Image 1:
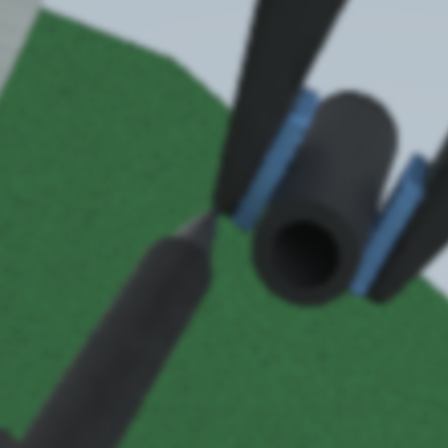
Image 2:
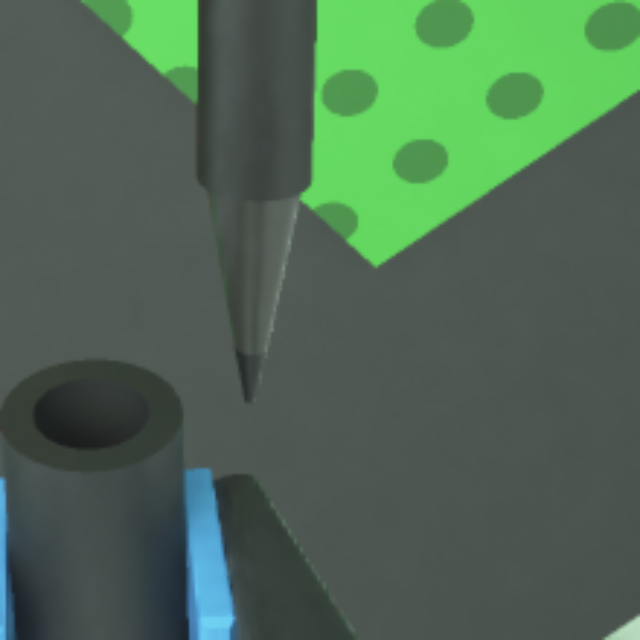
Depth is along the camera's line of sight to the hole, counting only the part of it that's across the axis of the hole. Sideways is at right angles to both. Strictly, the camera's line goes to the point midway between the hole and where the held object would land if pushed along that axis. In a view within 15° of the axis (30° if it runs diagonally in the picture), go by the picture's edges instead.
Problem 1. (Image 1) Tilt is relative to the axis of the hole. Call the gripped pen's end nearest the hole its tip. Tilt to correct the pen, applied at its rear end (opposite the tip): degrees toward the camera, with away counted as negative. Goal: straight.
2.7°
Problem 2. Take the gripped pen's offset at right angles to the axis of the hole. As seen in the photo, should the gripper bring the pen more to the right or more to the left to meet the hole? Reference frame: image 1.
It should bring it more to the right.
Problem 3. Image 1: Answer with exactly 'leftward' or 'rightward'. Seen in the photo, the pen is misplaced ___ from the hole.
leftward
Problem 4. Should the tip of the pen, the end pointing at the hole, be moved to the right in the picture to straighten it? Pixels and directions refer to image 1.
No
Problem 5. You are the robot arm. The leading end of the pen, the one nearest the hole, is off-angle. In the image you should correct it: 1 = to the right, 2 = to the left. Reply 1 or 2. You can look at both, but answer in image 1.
2
